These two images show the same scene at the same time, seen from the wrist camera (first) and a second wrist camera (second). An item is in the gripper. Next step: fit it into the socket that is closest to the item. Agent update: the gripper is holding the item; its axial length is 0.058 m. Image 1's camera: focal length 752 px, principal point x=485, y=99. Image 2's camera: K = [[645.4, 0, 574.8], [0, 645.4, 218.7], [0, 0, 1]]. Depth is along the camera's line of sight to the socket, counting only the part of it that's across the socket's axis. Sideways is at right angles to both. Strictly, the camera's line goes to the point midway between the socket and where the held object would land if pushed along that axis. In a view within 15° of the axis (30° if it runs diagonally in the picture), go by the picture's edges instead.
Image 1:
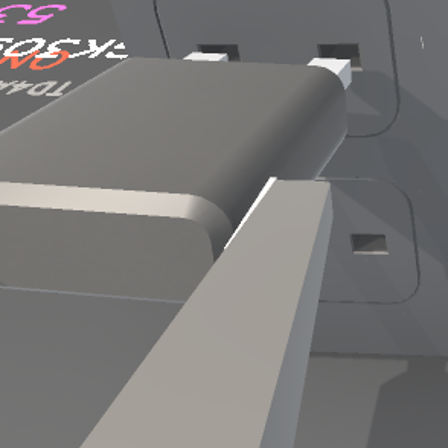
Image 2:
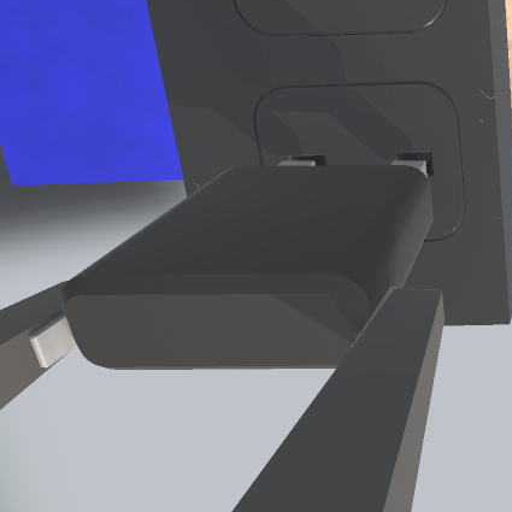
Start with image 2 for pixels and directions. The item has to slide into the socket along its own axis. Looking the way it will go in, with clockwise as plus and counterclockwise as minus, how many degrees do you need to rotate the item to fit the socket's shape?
-2.1°
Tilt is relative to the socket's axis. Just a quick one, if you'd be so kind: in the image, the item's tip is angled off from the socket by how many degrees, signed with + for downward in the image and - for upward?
-7.7°
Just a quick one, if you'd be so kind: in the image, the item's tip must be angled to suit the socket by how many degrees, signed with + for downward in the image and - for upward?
+7.7°
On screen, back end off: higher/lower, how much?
Lower, 7.7°
